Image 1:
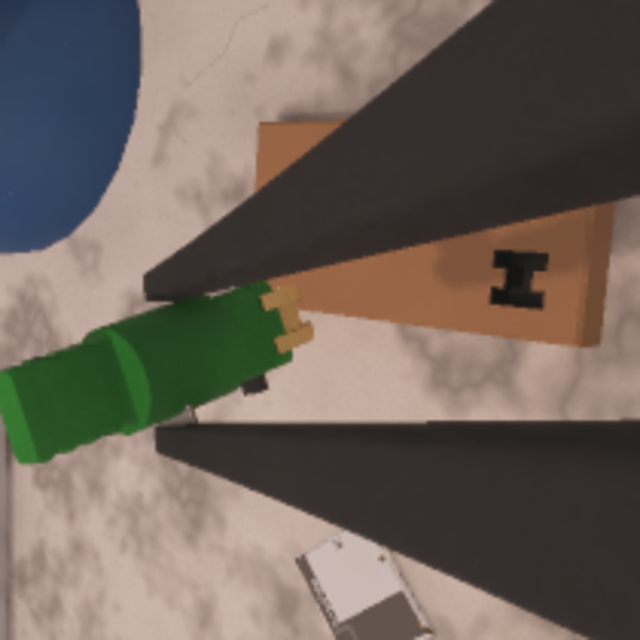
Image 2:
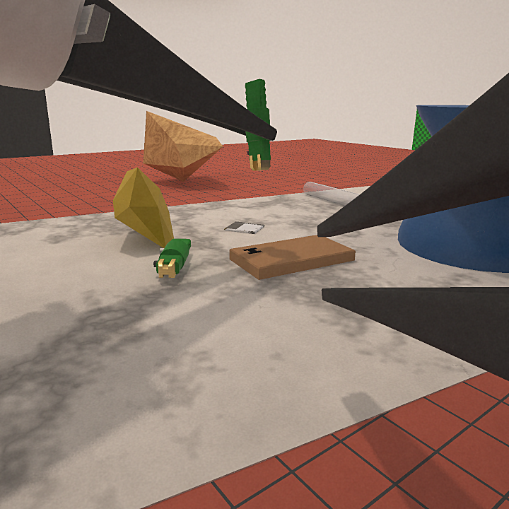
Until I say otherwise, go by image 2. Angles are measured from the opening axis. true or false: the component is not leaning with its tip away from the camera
true

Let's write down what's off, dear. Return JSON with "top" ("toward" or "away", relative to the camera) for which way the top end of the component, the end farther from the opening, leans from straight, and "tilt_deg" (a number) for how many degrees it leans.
{"top": "away", "tilt_deg": 12}

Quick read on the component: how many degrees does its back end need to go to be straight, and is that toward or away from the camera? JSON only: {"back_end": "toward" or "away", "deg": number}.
{"back_end": "toward", "deg": 12}

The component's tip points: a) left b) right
b

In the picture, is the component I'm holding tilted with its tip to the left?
No

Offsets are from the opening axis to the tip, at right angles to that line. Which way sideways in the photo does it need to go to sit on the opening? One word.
left

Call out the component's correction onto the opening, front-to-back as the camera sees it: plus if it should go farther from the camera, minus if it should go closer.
-7.0 mm

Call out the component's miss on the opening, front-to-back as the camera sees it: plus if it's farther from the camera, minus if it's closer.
+7.0 mm

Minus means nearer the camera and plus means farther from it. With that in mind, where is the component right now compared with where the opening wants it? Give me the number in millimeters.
+7.0 mm
